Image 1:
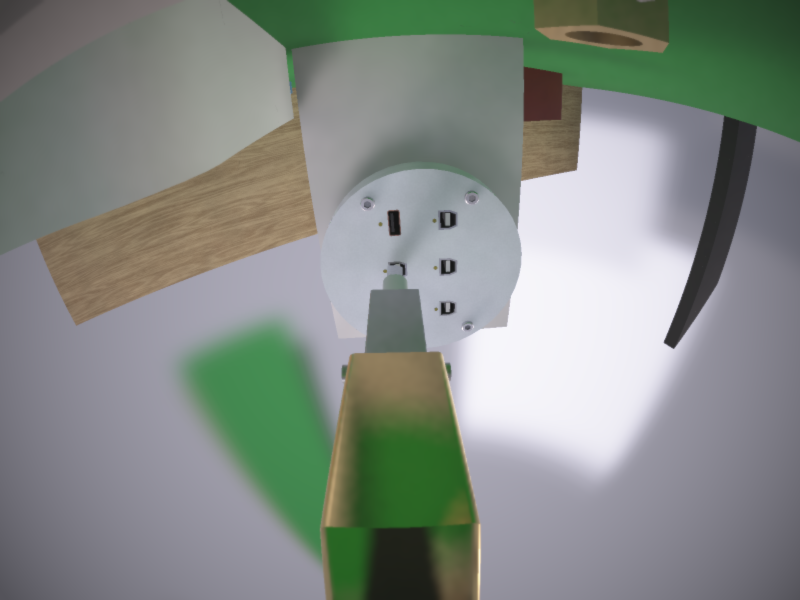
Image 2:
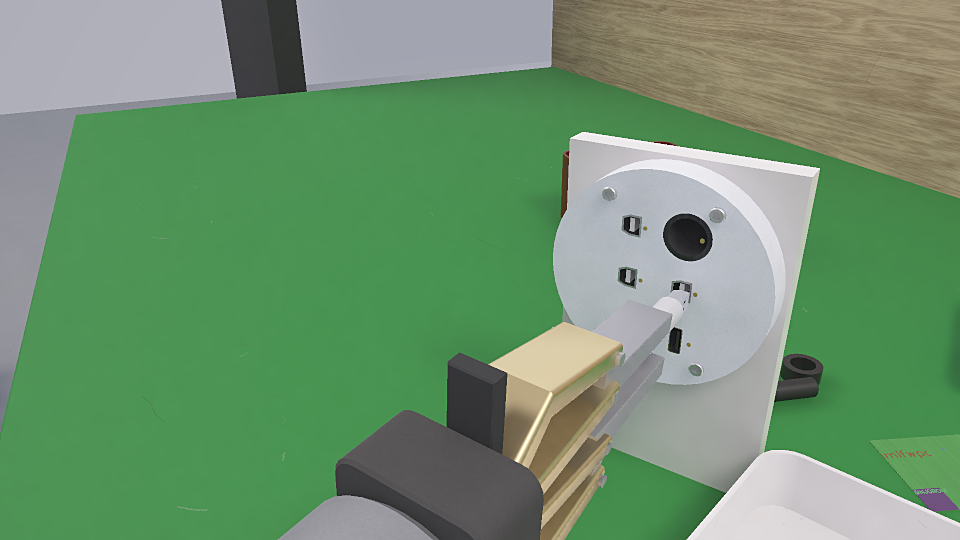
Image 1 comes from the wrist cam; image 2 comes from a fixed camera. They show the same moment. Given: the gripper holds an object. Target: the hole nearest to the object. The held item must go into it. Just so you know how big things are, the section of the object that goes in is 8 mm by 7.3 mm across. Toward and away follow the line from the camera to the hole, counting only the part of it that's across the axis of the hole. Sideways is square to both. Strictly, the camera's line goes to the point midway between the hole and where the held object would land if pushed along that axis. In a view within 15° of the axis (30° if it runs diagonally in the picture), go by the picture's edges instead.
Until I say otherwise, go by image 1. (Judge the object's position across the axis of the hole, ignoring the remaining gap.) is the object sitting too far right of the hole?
no

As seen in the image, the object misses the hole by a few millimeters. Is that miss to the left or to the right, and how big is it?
To the left, 2 mm

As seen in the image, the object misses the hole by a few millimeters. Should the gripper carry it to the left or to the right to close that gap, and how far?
To the right, 2 mm

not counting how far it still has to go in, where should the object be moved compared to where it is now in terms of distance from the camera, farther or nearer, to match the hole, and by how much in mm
farther, 1 mm

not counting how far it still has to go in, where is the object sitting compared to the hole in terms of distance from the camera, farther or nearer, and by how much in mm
nearer, 1 mm
